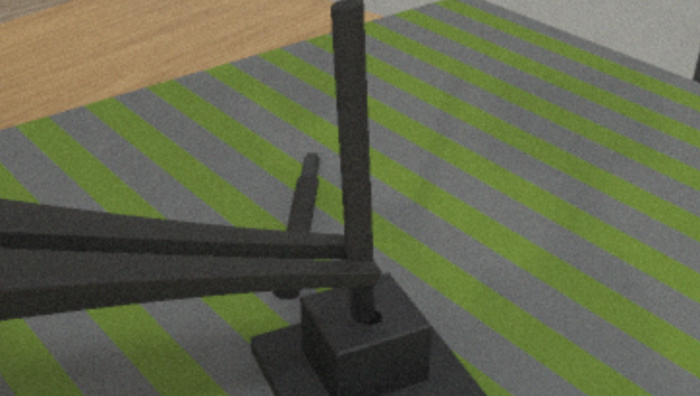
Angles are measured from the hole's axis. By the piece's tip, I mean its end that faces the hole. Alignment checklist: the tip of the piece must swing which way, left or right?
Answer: left
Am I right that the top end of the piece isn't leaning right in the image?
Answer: Yes
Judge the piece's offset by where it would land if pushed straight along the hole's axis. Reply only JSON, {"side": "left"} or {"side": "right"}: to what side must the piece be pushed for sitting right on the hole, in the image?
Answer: {"side": "right"}
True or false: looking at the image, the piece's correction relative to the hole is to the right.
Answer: True
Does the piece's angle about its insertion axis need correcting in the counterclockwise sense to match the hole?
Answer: No.
